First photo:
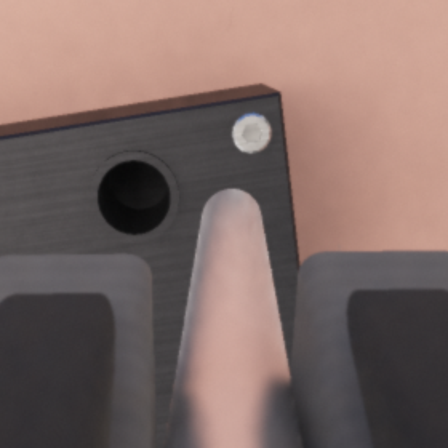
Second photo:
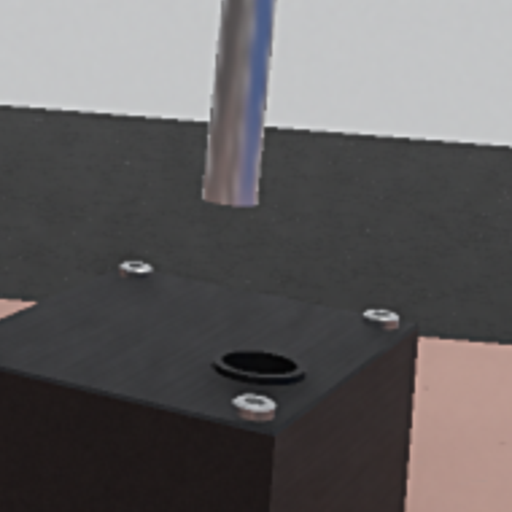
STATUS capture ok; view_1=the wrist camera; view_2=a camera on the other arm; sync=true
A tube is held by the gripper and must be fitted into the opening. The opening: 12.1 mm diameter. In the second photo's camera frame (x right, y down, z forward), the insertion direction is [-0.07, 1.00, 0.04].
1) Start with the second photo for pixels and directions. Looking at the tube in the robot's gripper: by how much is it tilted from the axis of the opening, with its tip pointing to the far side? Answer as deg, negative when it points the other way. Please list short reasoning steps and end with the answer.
If it were straight, the tube would be seen about 79° from end-on
It's seen about 81° from end-on
Its back end leans 81 - 79 = 2° to the far side, so its tip points to the near side
Answer: -2
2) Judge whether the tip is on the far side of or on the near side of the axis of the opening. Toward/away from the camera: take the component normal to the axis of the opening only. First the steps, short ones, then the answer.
Tip at [229, 200], opening at [259, 362]
Gap along the axis ≈ 28.0 mm
Pushed straight in, it lands at [215, 383]
Its miss has a component of 25.2 px to the near side
Scale that way ≈ 1.93 px/mm
Offset = 25.2 / 1.93 = 13.1 mm
Answer: near side
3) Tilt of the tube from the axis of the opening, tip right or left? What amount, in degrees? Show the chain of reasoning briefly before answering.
Tip at [229, 200]
20 mm back along its center line: [242, 69]
If it were straight, that would be at [238, 69]
The difference has a component of 3.3 px right
At about 6.66 px/mm, that's 3.3 / 6.66 = 0.5 mm
Its back end leans asin(0.5 / 20) = 1° that way, so its tip points left
Answer: left, 1 degree
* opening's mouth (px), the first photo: [134, 198]
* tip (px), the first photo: [231, 219]
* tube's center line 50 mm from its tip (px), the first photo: [231, 299]
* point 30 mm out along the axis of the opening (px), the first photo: [126, 227]
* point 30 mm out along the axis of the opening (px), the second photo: [273, 175]
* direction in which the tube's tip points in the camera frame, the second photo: [-0.10, 1.00, 0.00]
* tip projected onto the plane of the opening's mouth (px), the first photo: [222, 192]
